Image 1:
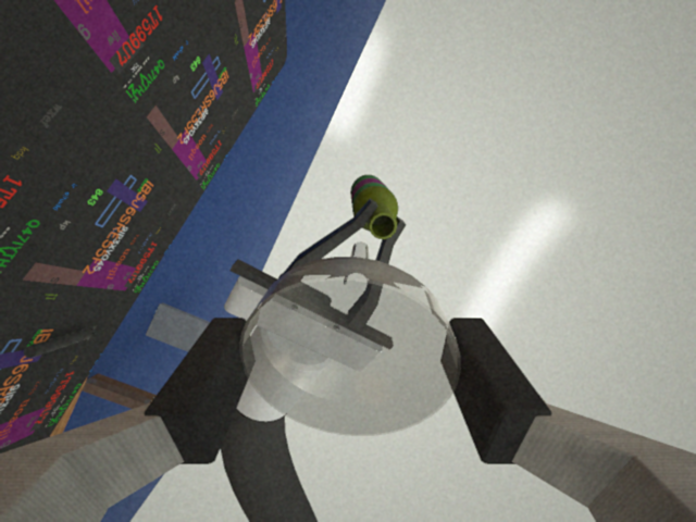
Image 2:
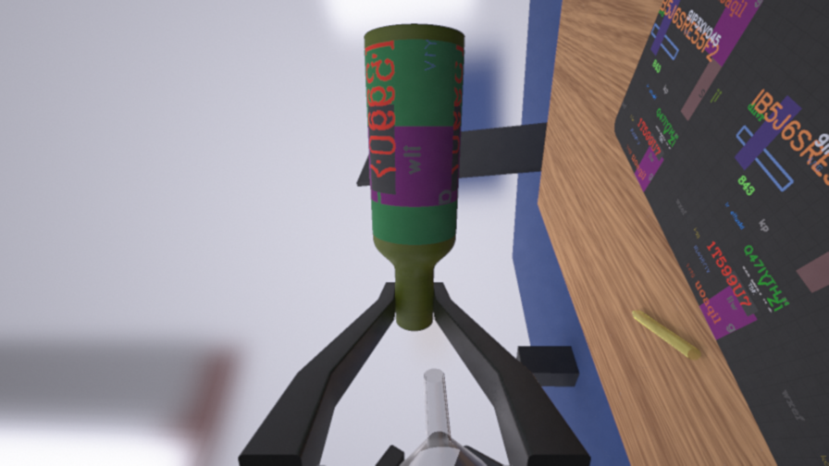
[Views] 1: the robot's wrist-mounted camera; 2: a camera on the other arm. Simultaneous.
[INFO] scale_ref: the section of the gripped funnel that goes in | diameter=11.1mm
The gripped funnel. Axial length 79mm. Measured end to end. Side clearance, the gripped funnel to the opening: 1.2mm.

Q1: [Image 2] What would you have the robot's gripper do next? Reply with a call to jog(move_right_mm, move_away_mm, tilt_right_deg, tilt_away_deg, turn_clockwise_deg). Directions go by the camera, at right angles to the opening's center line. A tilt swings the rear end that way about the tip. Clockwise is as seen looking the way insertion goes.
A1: jog(-8.7, 13.4, -5, 4, 0)
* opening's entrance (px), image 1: (383, 226)
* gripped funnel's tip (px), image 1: (360, 249)
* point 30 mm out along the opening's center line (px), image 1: (392, 245)
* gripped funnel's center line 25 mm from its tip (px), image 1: (357, 271)
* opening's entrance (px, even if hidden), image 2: (414, 320)
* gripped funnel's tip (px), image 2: (434, 375)
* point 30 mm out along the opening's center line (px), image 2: (414, 375)
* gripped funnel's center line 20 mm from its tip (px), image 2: (437, 414)
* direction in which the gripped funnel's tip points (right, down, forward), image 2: [-0.08, -0.97, -0.25]
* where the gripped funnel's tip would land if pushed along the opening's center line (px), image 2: (434, 340)
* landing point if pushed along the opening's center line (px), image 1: (358, 237)
